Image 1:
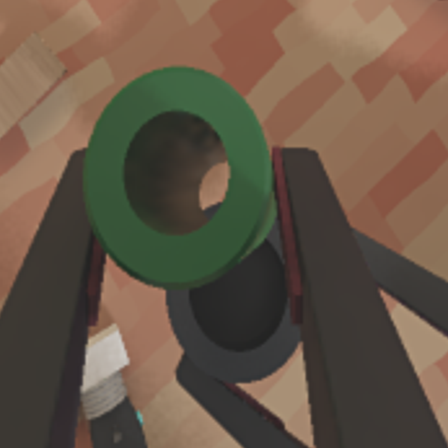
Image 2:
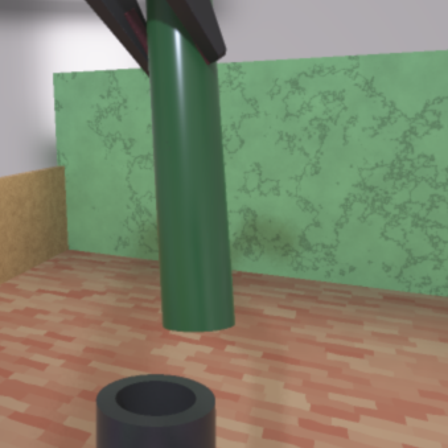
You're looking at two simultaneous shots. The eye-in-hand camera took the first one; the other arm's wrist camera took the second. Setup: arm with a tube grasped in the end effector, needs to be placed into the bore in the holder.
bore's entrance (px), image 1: [238, 287]
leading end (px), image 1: [227, 195]
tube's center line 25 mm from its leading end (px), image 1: [221, 192]
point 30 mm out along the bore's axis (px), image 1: [243, 294]
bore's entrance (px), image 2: [155, 396]
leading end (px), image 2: [198, 324]
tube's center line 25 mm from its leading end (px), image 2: [194, 252]
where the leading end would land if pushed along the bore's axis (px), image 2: [198, 381]
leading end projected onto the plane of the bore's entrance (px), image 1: [225, 197]

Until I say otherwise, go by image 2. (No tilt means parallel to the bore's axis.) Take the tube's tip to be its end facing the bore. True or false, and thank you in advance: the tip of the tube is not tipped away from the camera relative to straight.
True

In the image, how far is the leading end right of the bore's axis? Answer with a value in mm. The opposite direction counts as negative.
14

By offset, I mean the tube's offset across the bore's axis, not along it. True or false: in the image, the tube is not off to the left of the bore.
True

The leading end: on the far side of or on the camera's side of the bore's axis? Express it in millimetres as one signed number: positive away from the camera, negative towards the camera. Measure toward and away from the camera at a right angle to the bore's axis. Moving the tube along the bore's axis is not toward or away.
13

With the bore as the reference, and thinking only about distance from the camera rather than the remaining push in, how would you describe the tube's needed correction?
Closer to the camera

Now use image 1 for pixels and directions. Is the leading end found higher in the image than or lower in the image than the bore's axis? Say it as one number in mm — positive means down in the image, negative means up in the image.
-20

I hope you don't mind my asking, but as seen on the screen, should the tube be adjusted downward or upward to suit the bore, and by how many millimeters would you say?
Downward, 20 mm
